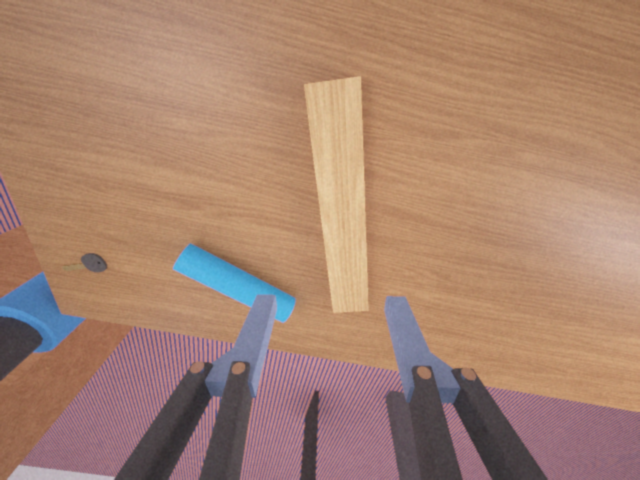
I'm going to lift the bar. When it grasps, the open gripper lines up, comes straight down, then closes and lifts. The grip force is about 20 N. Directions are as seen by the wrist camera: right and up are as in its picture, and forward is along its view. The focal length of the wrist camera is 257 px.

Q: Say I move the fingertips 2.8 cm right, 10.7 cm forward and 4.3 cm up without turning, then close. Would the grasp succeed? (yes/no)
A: no

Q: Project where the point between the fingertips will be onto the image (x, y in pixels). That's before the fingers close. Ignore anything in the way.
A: (356, 227)

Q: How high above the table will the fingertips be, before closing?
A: 2.3 cm

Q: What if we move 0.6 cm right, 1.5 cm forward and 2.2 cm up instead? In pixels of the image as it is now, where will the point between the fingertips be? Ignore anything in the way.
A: (339, 257)

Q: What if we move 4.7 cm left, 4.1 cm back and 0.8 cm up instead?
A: (199, 308)

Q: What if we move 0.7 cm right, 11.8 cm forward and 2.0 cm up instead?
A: (332, 252)

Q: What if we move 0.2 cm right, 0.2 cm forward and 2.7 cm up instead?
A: (334, 250)

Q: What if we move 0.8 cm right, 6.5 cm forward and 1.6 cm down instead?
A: (337, 302)

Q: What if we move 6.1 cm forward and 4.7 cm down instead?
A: (326, 345)

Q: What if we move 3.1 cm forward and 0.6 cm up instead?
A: (328, 280)

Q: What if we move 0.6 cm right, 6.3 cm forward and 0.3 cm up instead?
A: (335, 278)
